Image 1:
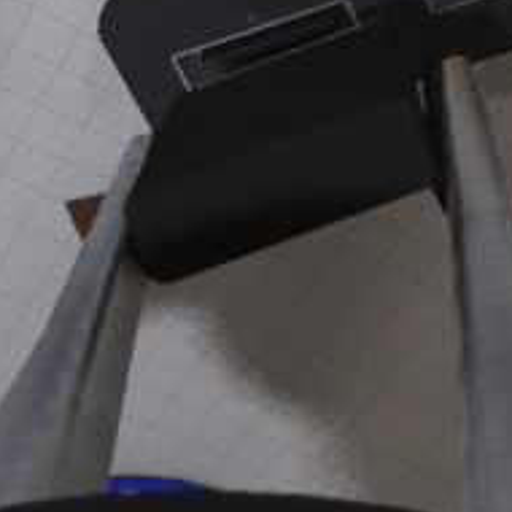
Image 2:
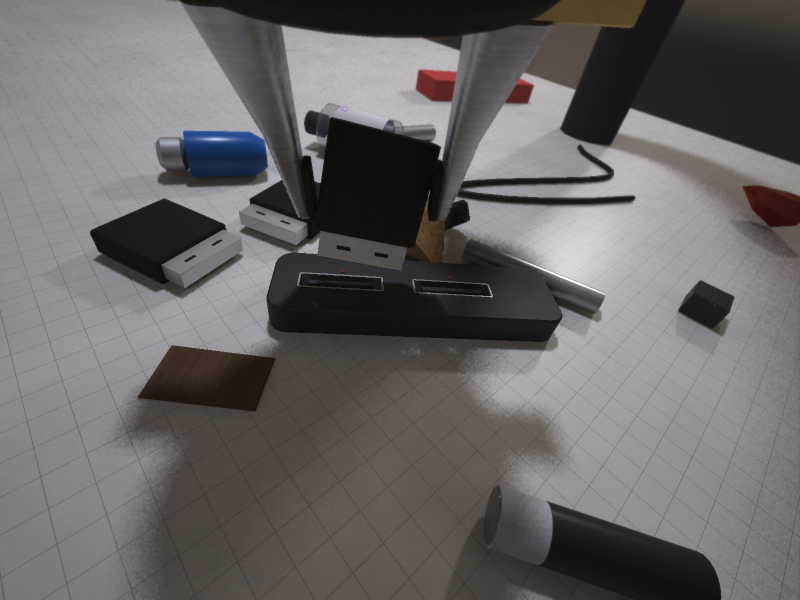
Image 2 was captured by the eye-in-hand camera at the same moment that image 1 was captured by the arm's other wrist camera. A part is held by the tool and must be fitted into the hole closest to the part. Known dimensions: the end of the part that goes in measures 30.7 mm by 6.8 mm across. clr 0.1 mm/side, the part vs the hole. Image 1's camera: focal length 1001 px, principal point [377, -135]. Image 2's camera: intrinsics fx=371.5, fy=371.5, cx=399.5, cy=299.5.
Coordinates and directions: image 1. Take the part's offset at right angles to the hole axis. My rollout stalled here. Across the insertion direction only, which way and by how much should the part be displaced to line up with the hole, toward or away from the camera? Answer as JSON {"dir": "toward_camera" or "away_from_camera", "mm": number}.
{"dir": "away_from_camera", "mm": 3.4}
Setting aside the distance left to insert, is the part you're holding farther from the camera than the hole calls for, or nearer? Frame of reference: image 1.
Nearer
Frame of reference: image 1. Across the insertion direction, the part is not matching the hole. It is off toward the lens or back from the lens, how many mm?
Toward the lens, 3.4 mm.
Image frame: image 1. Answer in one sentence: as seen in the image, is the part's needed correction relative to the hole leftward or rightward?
Its needed correction is leftward.
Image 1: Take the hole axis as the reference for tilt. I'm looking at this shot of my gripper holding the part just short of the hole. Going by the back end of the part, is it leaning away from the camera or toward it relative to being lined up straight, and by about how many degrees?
Toward the camera, 16.1°
